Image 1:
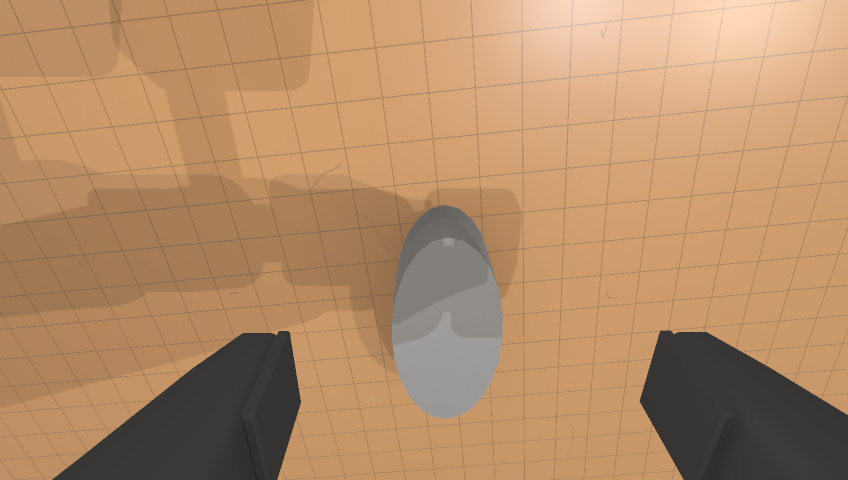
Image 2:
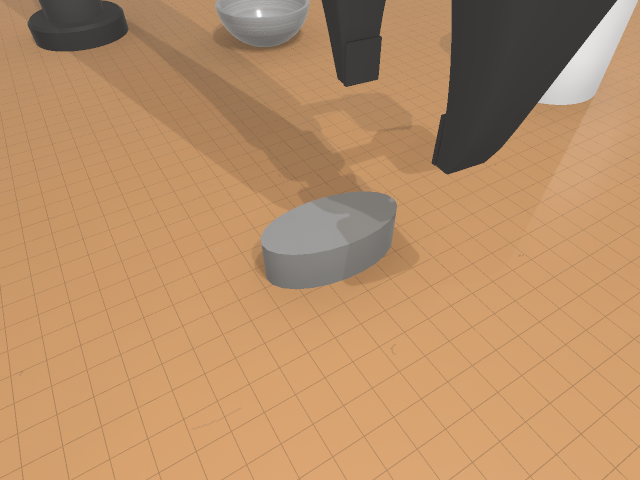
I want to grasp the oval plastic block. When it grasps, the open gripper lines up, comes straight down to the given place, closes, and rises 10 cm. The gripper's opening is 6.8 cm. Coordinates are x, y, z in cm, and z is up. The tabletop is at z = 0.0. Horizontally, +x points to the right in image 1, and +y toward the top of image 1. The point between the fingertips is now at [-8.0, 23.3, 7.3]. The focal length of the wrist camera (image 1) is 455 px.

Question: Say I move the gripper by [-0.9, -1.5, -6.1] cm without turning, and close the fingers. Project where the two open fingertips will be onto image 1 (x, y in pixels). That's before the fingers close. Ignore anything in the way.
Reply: [319, 272] and [527, 272]

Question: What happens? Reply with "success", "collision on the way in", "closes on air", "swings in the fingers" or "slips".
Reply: success

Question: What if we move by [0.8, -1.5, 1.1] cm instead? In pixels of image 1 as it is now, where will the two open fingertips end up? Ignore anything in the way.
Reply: [334, 469] and [697, 467]

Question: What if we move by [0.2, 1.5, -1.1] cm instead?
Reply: [309, 270] and [650, 270]

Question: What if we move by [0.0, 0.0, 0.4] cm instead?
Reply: [291, 381] and [656, 379]
